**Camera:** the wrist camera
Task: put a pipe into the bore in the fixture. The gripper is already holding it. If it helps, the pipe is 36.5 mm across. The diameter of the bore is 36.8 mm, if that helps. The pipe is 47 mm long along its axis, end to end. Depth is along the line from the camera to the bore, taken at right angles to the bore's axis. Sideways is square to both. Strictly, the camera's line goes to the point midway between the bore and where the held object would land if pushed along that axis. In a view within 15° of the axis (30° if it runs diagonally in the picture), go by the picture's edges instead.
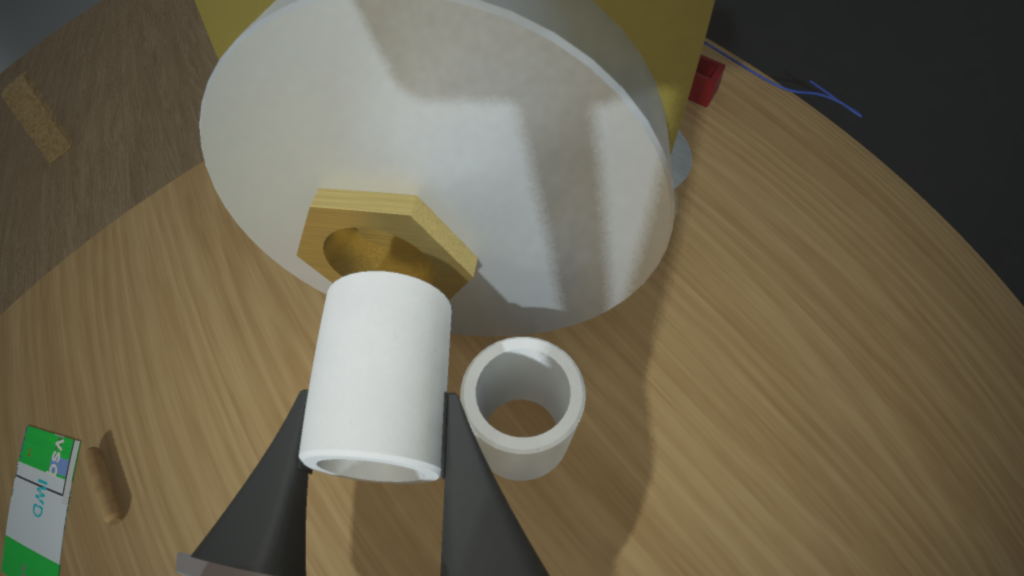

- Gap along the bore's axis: 14 mm
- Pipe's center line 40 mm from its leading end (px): (372, 443)
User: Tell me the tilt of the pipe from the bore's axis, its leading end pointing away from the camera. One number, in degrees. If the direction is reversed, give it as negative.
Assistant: +4
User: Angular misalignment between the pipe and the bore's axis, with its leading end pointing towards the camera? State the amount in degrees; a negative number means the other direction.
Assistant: -4
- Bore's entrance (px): (378, 265)
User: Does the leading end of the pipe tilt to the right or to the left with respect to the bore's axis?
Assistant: Left
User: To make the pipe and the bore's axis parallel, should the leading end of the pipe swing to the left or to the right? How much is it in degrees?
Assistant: Right, 8 degrees
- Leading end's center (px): (388, 307)
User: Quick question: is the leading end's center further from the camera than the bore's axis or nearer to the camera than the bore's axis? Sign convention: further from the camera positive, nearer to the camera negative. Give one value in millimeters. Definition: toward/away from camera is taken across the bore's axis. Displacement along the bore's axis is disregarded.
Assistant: -3
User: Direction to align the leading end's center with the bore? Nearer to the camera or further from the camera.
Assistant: Further
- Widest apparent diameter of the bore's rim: 118 px
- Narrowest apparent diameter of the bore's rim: 61 px
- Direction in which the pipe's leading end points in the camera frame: [-0.01, -0.84, 0.54]
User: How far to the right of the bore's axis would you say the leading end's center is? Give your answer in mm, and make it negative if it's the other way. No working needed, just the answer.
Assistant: +7
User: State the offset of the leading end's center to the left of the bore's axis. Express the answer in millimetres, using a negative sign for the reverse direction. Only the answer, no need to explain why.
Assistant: -7
